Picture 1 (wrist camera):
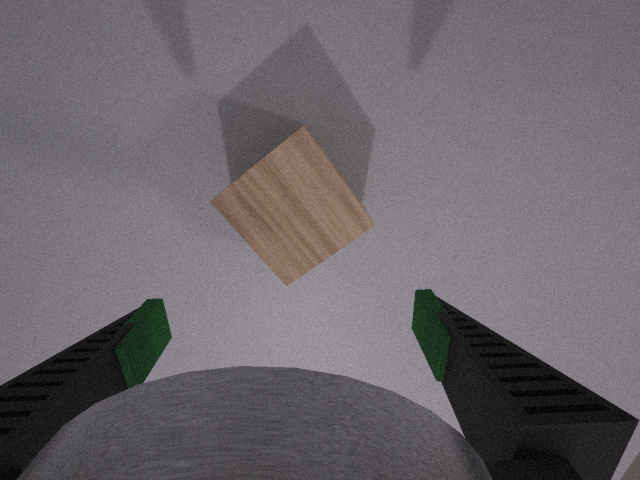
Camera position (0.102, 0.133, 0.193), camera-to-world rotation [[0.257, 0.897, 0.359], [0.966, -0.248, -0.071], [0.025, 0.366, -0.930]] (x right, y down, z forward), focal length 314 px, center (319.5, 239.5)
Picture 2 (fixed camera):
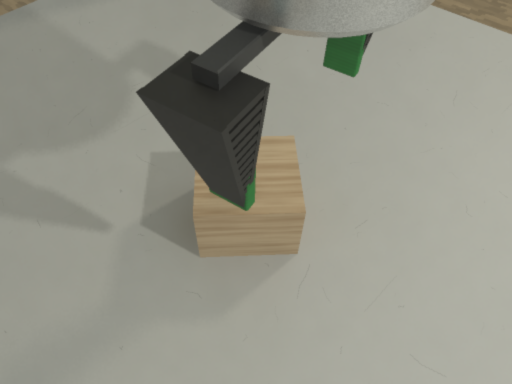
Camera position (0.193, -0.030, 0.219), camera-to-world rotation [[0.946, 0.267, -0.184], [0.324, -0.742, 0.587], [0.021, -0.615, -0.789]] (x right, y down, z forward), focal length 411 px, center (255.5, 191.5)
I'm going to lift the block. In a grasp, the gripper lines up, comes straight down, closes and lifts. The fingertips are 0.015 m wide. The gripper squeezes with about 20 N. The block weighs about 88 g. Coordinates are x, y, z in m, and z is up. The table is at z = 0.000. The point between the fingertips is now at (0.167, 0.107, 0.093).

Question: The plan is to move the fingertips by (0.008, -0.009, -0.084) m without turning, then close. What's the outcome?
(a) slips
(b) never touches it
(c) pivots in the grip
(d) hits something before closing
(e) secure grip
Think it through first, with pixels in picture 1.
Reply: Open fingertips: (216, 252) and (361, 247)
Their height above the table: 0.009 m
Way in: clear.
The fingers overlap it by 0.035 m from their tips.
They meet a corner or a slope.
That's too steep for friction to hold.
Answer: a

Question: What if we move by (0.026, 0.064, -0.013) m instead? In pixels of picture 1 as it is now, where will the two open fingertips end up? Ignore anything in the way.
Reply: (346, 315) and (558, 307)

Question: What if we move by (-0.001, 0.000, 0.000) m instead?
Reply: (168, 316) and (413, 308)

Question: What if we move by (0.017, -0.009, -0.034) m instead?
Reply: (193, 309) and (379, 302)

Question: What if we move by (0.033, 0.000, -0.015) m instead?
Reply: (213, 356) and (413, 349)

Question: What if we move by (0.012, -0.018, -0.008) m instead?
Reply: (149, 339) and (369, 331)

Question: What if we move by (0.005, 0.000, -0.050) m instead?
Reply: (212, 269) and (386, 263)

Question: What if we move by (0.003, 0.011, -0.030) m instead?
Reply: (219, 280) and (417, 273)

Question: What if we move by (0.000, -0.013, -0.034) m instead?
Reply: (172, 282) and (364, 275)
